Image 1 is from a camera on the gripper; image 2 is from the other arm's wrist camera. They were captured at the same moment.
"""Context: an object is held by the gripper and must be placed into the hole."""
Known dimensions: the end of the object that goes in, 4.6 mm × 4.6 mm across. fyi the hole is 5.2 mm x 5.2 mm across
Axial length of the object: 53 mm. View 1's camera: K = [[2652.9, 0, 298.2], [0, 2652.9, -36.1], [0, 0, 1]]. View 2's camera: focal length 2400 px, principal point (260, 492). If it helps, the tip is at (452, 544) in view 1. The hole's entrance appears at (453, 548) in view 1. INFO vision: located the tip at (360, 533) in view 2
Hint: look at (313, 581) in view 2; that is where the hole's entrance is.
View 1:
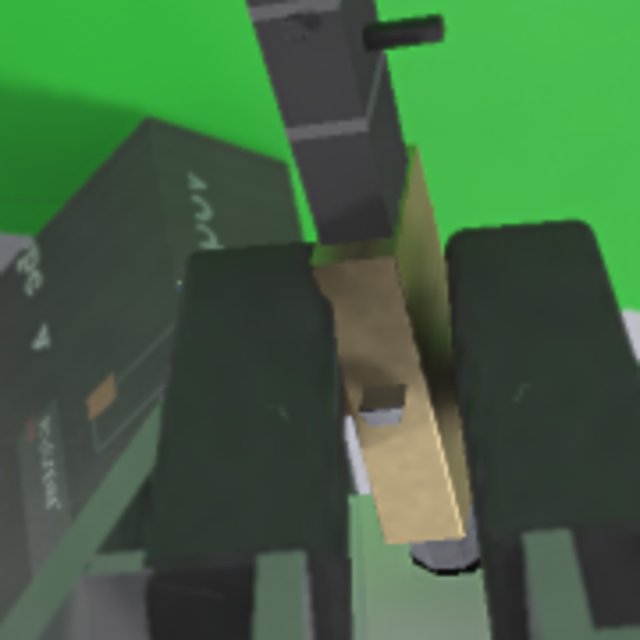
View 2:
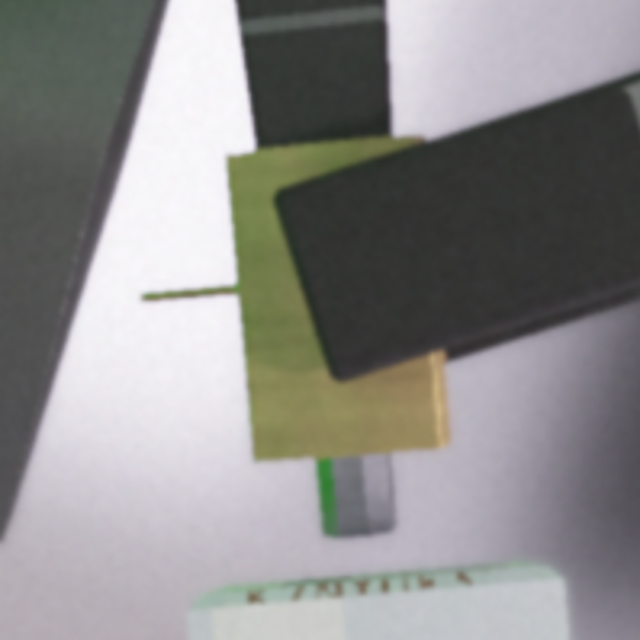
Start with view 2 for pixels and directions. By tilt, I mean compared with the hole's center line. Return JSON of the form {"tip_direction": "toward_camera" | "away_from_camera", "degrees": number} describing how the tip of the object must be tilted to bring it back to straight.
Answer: {"tip_direction": "toward_camera", "degrees": 8}
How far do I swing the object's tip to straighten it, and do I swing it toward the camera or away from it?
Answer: 8°, toward the camera
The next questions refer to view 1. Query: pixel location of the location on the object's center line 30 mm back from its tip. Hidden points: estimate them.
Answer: (343, 118)
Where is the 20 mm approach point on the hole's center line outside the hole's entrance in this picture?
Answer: (431, 273)
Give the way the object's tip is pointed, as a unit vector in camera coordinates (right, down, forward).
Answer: [0.23, 0.88, 0.42]
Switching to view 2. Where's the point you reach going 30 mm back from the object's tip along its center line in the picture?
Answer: (316, 53)
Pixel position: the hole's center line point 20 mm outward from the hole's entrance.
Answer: (285, 266)
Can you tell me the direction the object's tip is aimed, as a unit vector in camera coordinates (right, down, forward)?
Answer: [0.09, 0.99, 0.12]
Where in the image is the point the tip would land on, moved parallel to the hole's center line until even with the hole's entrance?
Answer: (364, 576)
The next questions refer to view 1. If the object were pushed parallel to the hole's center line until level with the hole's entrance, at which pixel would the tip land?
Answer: (455, 581)
